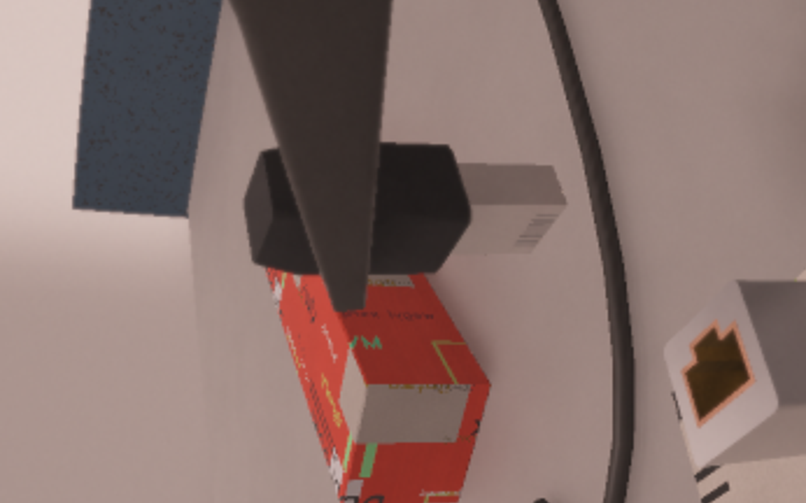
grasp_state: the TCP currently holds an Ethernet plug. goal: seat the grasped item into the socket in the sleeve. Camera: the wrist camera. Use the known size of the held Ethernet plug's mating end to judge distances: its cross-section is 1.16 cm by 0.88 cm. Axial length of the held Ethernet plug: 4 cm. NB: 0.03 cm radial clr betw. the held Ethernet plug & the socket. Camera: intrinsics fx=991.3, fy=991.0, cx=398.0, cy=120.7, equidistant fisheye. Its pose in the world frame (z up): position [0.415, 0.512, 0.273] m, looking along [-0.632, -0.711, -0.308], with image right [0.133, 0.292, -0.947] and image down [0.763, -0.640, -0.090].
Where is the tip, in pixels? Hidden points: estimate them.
(543, 210)
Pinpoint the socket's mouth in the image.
(716, 376)
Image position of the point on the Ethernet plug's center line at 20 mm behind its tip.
(408, 209)
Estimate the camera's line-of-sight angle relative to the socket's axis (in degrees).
53
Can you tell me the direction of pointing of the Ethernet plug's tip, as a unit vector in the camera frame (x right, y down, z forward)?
[0.92, 0.04, 0.39]
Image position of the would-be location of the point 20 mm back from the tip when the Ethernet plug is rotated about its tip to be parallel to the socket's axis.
(404, 201)
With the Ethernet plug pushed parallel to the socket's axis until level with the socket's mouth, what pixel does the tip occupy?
(650, 216)
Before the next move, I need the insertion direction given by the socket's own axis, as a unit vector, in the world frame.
[0.00, 0.00, -1.00]
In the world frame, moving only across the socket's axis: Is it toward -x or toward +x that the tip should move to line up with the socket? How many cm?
2.74 cm +x
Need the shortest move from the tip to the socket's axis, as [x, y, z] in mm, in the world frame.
[27.4, 2.9, 0.0]
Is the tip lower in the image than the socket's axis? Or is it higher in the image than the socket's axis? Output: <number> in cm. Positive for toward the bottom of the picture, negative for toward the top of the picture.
-2.18
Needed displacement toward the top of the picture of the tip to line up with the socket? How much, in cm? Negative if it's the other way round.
-2.18
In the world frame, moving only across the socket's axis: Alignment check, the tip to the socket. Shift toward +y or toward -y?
+y
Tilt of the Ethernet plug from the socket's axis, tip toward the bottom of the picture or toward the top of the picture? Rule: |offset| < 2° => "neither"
up
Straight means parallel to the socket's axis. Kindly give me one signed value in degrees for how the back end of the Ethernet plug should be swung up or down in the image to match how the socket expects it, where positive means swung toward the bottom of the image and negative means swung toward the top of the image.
-3°
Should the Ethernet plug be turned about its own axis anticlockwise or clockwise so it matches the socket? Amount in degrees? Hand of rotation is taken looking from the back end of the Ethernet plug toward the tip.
0°
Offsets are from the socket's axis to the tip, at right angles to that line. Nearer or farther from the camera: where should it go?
nearer
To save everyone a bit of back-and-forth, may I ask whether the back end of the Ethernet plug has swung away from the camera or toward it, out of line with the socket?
Toward
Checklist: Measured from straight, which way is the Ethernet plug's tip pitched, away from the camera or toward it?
The tip is pitched 4° away from the camera.
